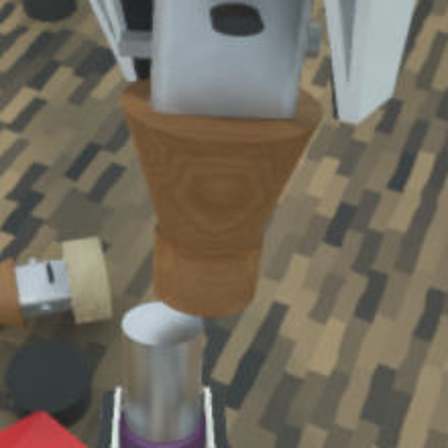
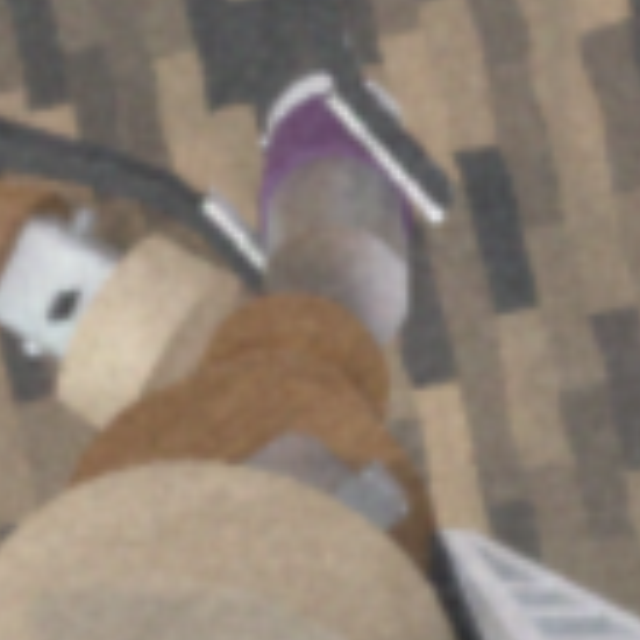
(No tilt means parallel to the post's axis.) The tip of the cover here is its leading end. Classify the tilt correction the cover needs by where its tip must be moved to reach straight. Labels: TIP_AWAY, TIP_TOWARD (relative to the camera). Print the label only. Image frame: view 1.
TIP_TOWARD
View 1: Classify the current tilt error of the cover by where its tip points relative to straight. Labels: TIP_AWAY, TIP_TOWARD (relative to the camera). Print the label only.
TIP_AWAY
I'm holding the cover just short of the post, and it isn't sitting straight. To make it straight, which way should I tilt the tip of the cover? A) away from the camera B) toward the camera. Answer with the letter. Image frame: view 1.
B
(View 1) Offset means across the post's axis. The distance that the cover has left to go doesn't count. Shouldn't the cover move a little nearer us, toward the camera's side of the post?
Yes
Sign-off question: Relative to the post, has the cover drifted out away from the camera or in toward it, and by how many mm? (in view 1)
Out away from the camera, 3.3 mm
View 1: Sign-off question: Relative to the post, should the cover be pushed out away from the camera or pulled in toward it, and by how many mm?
In toward the camera, 3.3 mm
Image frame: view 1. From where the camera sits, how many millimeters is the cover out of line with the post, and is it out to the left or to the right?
8.4 mm, to the right
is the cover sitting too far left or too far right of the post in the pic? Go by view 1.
too far right
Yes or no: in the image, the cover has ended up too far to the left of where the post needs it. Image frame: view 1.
No
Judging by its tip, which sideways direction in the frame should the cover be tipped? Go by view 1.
Right
